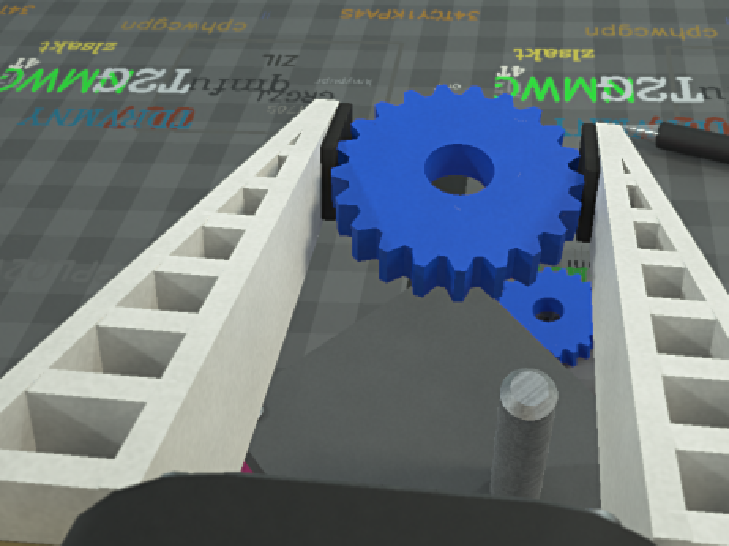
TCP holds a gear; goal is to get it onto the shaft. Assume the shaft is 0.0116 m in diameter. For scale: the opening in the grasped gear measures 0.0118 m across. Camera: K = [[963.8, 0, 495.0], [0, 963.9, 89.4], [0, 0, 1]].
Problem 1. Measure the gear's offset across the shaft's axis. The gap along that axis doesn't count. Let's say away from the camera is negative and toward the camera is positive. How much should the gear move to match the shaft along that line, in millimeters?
+7.1 mm
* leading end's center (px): (457, 200)
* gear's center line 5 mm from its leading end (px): (458, 180)
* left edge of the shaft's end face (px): (510, 386)
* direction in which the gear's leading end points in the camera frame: [-0.08, 0.74, 0.67]
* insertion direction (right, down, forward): [-0.05, 0.75, 0.66]
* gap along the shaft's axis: 45.3 mm
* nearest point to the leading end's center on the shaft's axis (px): (550, 241)
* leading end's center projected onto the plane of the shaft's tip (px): (451, 349)
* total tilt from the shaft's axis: 2°
